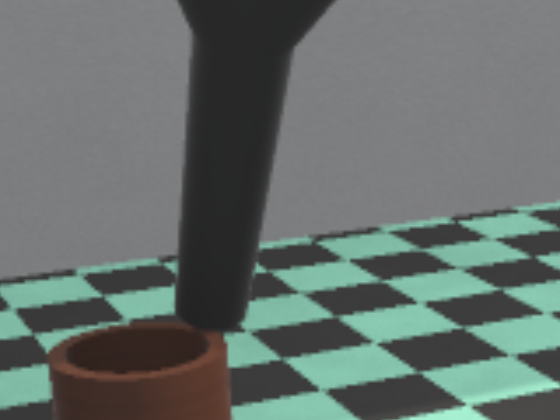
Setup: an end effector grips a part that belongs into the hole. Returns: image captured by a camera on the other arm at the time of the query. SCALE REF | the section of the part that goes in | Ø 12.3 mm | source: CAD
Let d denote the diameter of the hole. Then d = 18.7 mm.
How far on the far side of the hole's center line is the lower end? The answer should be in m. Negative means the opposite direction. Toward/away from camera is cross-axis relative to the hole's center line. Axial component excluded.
0.0092

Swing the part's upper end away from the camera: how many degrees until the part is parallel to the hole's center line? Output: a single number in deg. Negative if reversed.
19

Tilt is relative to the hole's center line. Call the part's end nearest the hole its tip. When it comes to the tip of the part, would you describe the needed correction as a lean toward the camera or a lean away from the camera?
Toward

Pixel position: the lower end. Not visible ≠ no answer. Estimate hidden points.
(210, 308)

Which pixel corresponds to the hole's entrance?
(137, 349)

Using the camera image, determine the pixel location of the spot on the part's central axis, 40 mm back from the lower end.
(243, 36)

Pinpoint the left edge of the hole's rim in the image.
(64, 354)

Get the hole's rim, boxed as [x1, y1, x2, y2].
[64, 327, 209, 373]

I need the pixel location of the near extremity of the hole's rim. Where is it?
(137, 373)

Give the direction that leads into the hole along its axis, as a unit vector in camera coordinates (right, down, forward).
[0.02, 0.92, 0.38]

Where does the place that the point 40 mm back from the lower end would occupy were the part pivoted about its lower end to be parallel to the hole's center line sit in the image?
(187, 3)

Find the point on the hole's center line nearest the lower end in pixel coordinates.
(136, 335)

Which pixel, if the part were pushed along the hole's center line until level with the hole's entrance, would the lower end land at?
(211, 322)
